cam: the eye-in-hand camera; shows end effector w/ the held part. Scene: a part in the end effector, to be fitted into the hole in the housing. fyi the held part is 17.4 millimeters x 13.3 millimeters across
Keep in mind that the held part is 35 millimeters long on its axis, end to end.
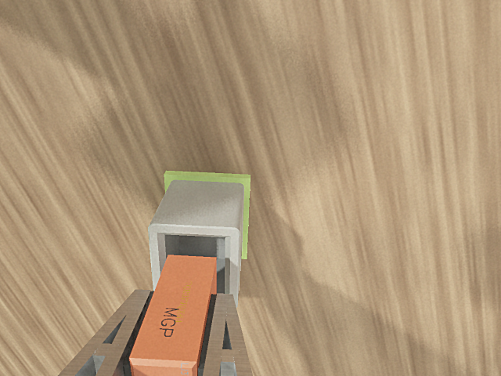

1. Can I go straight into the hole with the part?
Yes. It's lined up and straight, so guide it straight in.
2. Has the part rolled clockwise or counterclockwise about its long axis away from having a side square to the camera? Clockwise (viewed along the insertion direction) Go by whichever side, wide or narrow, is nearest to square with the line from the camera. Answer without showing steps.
Counterclockwise
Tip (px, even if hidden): (193, 279)
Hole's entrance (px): (194, 270)
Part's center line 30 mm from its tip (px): (170, 369)
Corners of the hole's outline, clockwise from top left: (163, 237), (224, 240), (223, 299), (167, 296)
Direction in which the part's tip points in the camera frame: [0.03, -0.44, 0.90]
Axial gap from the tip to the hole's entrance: 3 mm
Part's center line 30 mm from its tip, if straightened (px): (171, 369)
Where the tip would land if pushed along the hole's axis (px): (195, 272)
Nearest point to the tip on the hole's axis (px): (193, 276)
